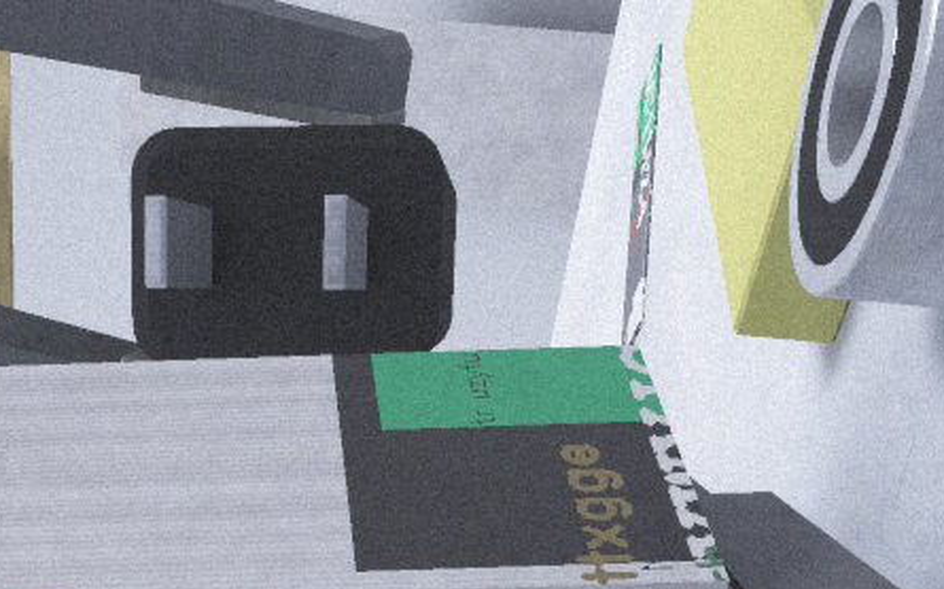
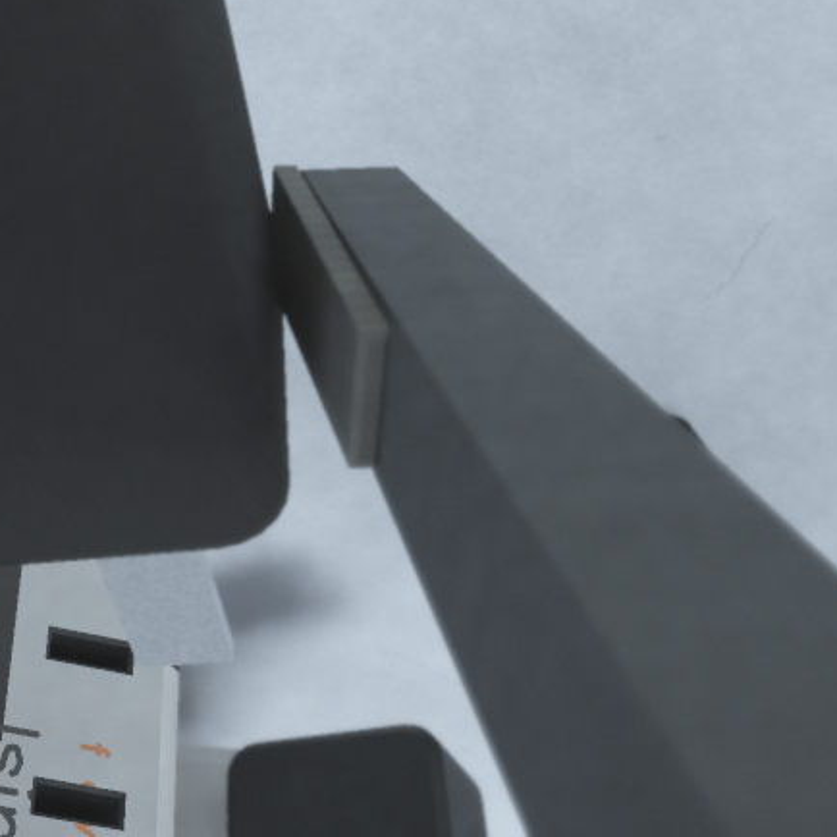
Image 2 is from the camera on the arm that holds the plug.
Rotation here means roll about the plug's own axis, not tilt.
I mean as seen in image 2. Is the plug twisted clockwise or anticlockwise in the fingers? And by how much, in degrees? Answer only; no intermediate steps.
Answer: 8° clockwise

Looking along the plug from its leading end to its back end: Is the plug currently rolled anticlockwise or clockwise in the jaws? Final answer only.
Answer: Anticlockwise

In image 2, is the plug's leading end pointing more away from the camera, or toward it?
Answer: Away
